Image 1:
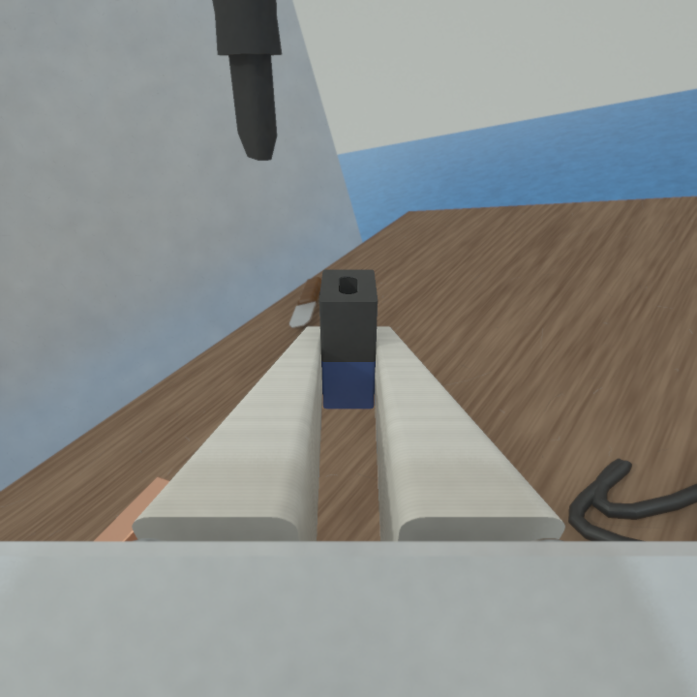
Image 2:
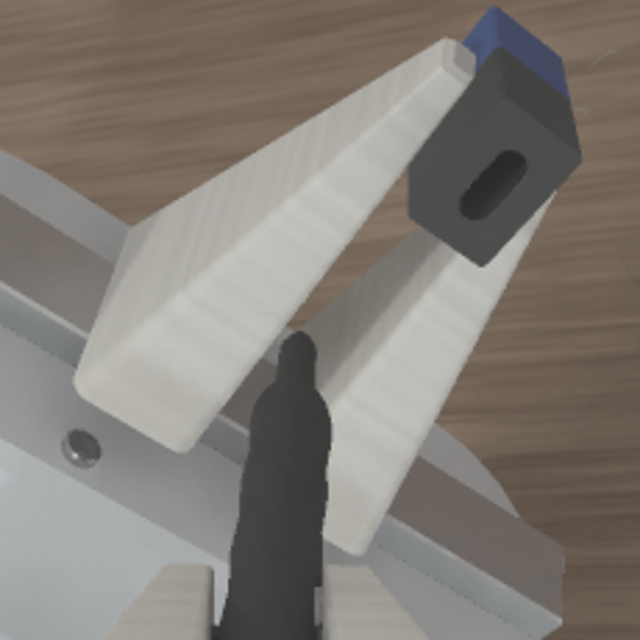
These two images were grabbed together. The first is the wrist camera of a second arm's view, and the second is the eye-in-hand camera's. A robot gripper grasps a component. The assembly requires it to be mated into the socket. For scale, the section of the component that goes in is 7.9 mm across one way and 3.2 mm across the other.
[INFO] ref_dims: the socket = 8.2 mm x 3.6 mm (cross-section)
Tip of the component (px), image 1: (259, 158)
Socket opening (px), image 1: (348, 284)
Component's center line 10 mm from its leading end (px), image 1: (250, 70)
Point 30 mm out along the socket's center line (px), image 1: (348, 104)
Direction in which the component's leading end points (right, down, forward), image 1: [0.00, 0.85, 0.53]
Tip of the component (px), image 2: (299, 355)
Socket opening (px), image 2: (493, 187)
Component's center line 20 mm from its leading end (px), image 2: (283, 497)
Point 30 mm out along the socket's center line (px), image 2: (508, 355)
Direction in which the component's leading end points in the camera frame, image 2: [0.09, -0.70, 0.71]
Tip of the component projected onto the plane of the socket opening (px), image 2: (314, 222)
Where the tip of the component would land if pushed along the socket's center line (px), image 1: (275, 318)
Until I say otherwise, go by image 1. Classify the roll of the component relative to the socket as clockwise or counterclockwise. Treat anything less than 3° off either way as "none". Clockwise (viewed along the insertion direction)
Counterclockwise
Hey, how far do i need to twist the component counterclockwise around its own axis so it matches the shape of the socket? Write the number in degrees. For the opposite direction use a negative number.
-34
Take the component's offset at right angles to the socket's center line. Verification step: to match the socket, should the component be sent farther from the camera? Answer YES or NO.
YES
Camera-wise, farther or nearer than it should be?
Nearer
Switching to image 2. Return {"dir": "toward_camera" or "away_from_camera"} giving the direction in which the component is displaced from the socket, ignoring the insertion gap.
{"dir": "away_from_camera"}
